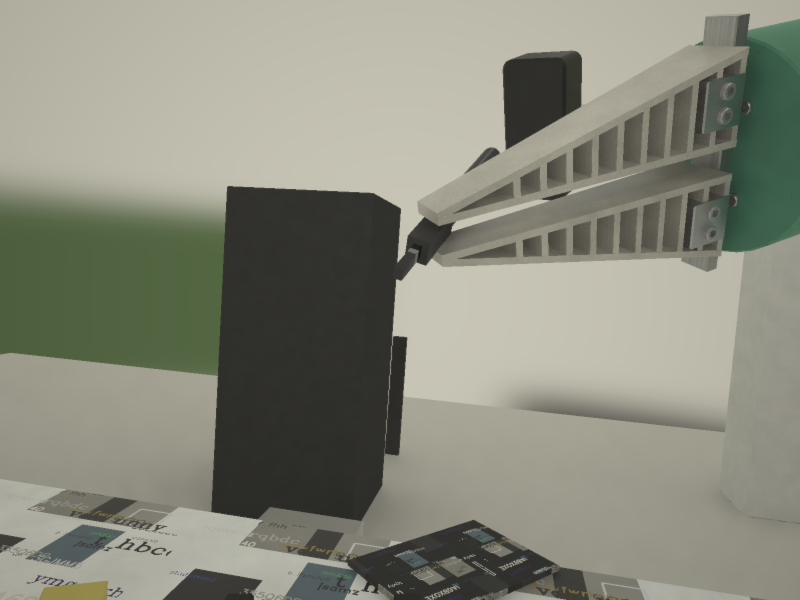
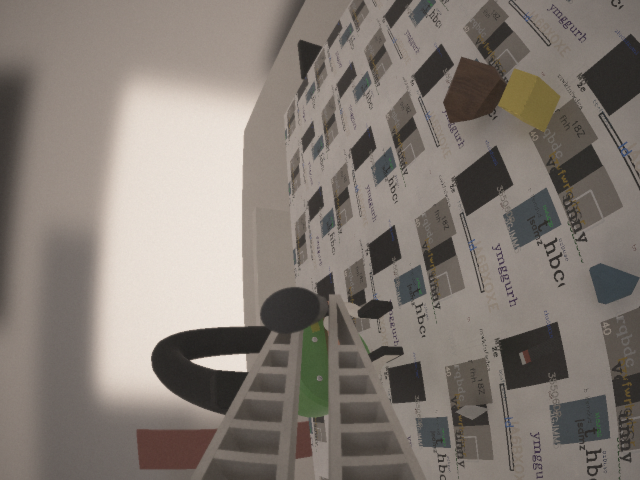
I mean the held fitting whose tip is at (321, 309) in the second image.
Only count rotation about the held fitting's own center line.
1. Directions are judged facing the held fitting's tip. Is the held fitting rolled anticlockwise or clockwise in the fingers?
clockwise
